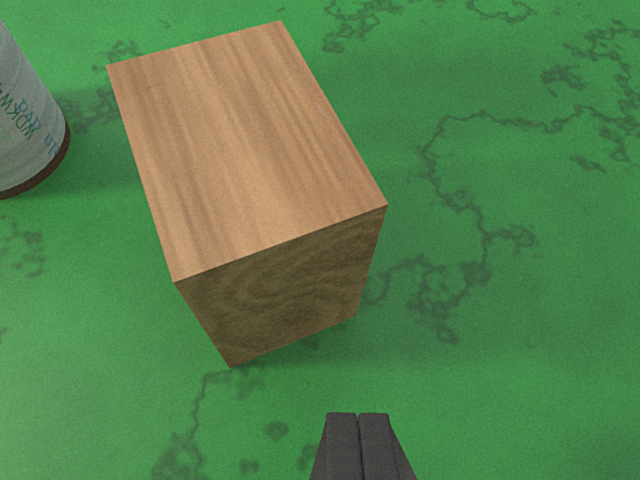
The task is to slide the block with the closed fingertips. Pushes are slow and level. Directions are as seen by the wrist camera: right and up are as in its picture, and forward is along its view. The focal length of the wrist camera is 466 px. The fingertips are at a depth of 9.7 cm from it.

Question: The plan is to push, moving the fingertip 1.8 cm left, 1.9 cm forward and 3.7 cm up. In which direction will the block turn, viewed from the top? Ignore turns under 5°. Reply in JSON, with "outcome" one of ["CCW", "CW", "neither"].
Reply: {"outcome": "neither"}

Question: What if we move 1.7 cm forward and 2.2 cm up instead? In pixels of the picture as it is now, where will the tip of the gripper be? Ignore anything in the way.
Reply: (350, 315)

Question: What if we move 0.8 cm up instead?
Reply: (355, 397)

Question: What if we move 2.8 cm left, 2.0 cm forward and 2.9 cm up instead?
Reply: (236, 286)
